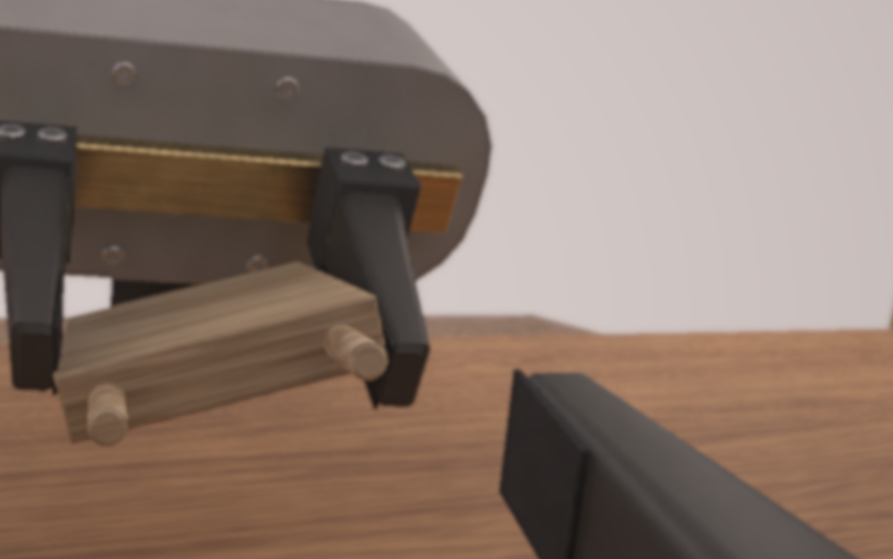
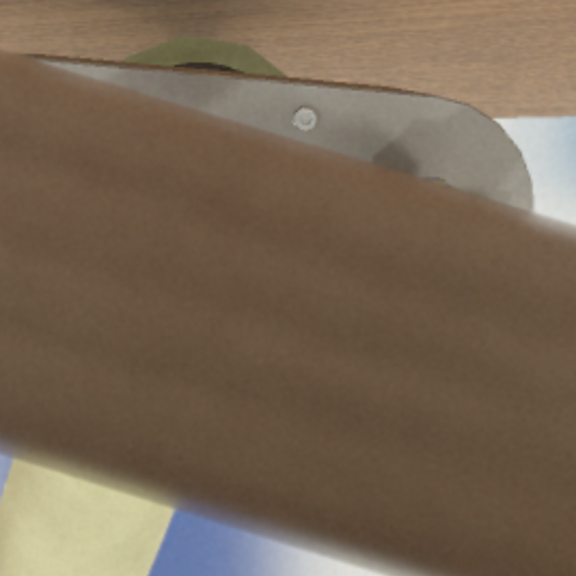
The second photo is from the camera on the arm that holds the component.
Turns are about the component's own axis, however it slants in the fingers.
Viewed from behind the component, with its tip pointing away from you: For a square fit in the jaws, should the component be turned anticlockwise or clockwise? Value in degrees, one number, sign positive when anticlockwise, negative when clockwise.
17
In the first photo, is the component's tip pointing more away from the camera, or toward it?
toward
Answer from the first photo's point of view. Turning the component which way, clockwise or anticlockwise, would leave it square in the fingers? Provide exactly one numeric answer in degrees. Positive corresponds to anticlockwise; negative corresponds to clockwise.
-17
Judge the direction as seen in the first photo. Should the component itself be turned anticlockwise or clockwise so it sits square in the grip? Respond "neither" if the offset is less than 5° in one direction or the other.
clockwise
